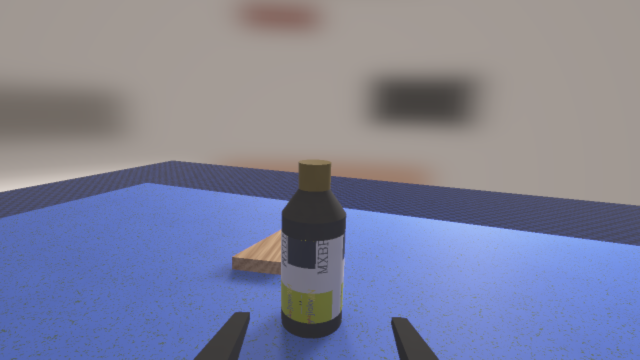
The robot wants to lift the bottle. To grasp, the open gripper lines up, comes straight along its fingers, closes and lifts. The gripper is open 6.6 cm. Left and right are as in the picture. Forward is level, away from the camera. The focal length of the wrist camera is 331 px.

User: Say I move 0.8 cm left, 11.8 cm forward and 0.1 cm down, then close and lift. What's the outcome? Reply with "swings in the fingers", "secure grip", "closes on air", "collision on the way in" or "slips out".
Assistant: slips out
